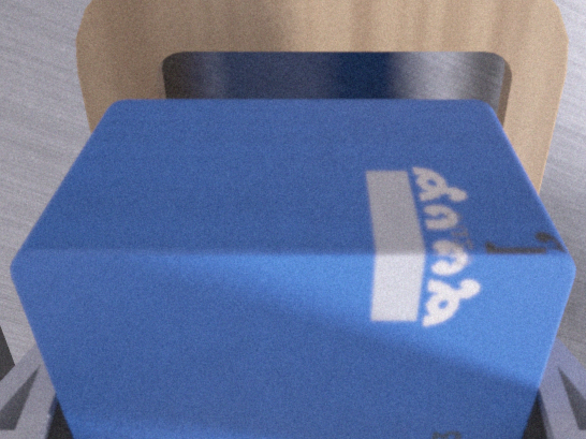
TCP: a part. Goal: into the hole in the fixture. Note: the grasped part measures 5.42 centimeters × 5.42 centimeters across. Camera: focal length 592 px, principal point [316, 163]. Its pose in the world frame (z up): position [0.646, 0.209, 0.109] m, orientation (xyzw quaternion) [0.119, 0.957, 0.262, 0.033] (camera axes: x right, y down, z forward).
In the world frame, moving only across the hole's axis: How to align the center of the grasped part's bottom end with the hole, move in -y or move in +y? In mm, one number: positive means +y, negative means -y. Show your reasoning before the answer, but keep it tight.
Move right ≈ 5.1 mm, along [-0.97, 0.24, 0.00]
Move away from the camera ≈ 0.1 mm, along [0.24, 0.97, 0.00]
y: 5.1 × 0.24 + 0.1 × 0.97 = 1.3 mm
So: +1.3

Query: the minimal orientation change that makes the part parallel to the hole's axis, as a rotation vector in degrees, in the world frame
[2, -1, 0]

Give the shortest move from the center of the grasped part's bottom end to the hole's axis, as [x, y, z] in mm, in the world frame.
[-4.9, 1.4, 0.0]

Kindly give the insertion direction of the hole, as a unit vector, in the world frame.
[0.00, 0.00, -1.00]

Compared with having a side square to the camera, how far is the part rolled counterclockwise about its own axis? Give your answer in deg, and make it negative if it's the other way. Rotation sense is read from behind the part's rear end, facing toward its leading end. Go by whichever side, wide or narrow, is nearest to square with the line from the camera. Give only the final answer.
+2

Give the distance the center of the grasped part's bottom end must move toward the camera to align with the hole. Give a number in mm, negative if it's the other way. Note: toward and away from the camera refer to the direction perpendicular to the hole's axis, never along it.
-0.1

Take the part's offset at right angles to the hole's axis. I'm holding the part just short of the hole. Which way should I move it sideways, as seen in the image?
Right.

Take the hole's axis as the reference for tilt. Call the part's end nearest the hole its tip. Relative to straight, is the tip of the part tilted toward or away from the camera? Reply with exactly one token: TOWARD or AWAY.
TOWARD

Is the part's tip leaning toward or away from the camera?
It's leaning toward the camera.

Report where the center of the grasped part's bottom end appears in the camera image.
[302, 248]

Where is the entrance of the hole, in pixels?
[331, 202]

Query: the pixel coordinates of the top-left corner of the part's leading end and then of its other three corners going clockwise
[101, 98], [497, 97], [449, 358], [159, 358]

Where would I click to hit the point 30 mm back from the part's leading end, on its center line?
[297, 415]

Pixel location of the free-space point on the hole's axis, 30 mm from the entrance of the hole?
[336, 326]

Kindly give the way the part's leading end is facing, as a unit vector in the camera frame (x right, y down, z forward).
[0.00, -0.55, 0.84]

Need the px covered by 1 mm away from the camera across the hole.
4.6

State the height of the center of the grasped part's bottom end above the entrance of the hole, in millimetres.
13.2 mm

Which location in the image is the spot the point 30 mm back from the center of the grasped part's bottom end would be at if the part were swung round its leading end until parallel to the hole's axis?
[297, 408]

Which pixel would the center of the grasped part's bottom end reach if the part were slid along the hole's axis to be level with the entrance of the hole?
[303, 202]

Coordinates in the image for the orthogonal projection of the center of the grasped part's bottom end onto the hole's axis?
[333, 248]
